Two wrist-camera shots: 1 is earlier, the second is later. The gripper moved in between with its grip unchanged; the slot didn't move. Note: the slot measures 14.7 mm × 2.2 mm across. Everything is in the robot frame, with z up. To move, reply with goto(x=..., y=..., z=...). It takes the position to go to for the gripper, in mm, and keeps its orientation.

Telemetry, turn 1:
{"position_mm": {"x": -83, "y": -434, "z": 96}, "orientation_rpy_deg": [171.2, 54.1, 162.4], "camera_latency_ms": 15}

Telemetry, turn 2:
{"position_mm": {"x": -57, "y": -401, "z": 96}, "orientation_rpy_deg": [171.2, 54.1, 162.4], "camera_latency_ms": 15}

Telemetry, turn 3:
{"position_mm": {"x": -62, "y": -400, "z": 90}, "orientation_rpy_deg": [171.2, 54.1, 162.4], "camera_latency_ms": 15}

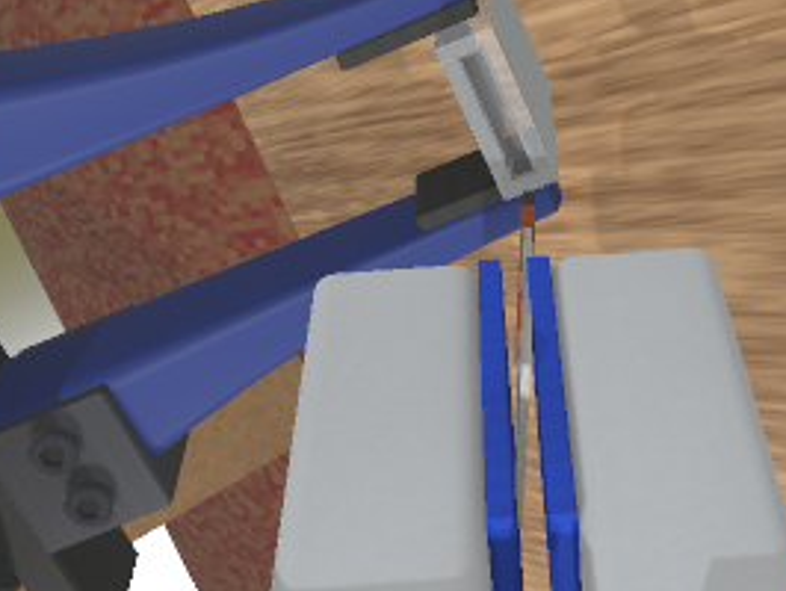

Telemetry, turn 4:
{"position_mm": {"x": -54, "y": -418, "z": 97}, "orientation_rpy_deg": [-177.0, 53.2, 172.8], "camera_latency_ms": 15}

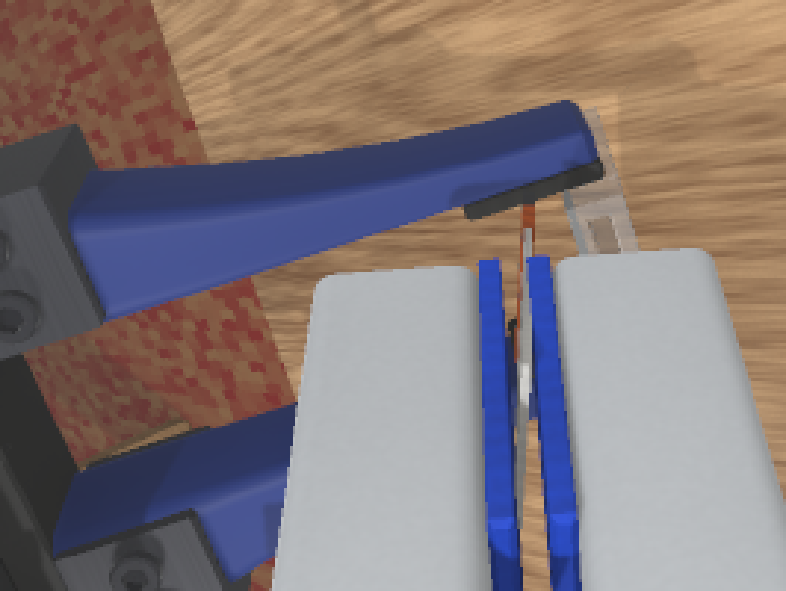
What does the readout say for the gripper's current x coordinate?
-54

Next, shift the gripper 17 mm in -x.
goto(x=-71, y=-418, z=97)

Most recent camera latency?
15 ms

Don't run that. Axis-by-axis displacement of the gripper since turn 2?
{"x": 3, "y": -17, "z": 1}
